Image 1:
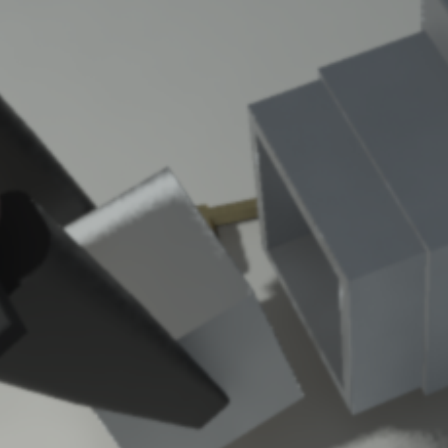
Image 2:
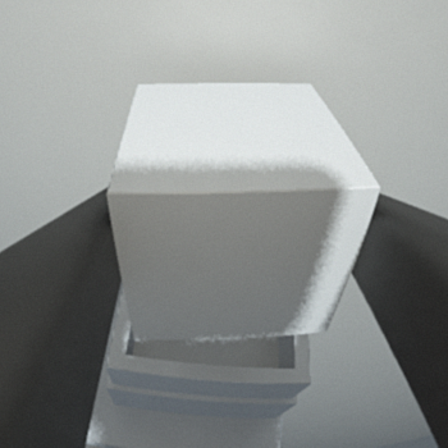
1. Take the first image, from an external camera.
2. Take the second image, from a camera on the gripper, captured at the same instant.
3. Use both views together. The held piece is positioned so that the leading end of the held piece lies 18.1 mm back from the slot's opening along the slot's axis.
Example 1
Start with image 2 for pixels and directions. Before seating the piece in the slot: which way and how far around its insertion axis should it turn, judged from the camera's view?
clockwise 5°
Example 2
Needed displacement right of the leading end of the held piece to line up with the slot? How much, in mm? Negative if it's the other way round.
-1.0
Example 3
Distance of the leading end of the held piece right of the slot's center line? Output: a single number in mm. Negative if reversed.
1.0
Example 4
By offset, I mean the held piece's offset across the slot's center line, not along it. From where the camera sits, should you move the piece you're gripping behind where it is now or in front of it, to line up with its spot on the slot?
Behind
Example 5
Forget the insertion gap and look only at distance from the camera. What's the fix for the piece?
Move it away from the camera.
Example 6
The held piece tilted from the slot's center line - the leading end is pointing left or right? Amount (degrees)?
7 degrees right
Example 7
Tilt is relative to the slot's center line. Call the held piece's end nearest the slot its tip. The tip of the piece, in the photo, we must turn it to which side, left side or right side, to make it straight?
left
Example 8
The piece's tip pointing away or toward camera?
toward
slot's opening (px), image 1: [300, 263]
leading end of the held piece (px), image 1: [237, 282]
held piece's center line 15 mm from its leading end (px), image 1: [189, 311]
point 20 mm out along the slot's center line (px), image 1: [232, 289]
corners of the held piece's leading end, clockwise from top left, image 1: [168, 166], [254, 292], [304, 396], [222, 274]
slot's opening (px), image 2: [216, 291]
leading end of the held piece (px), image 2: [226, 268]
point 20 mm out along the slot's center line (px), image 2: [224, 261]
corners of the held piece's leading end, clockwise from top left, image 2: [148, 214], [291, 212], [326, 331], [134, 339]
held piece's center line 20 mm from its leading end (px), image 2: [229, 219]
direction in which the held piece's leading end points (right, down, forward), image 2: [0.02, 0.87, 0.50]
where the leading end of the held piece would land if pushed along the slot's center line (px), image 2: [218, 295]
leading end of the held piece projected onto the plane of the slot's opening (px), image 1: [298, 258]
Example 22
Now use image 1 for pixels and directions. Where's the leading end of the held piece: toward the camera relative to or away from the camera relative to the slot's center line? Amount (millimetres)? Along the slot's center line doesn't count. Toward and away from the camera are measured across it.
0.6 mm toward
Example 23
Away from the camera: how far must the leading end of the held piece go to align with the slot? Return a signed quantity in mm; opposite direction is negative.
0.6
